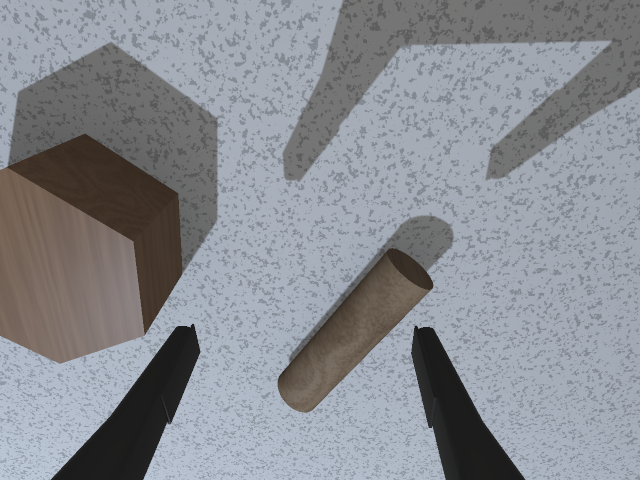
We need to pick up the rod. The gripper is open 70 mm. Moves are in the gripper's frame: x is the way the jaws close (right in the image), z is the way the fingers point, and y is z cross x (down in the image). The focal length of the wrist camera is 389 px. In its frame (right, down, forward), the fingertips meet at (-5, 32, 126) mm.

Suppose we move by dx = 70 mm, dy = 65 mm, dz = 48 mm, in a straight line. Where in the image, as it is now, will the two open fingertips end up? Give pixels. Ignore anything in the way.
(383, 370) and (523, 371)

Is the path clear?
No
